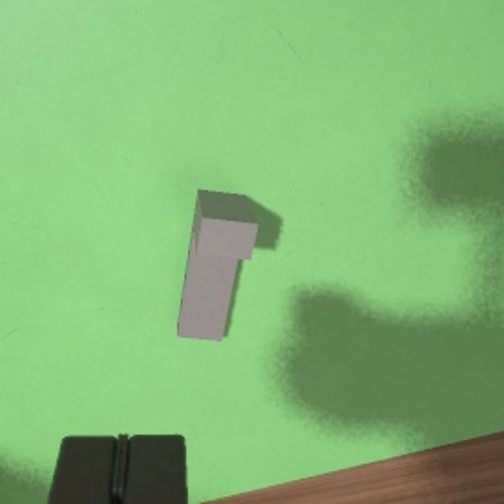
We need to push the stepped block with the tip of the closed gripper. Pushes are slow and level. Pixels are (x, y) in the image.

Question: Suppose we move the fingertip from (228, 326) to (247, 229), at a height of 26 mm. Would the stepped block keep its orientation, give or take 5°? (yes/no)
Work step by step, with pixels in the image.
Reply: In the image, it goes mostly up.
The center of mass is at (215, 253). Projected to the push's height, it's at (217, 263).
The push's line passes right of the center of mass.
Pushing up, right of the center of mass, turns it counterclockwise.
Answer: no
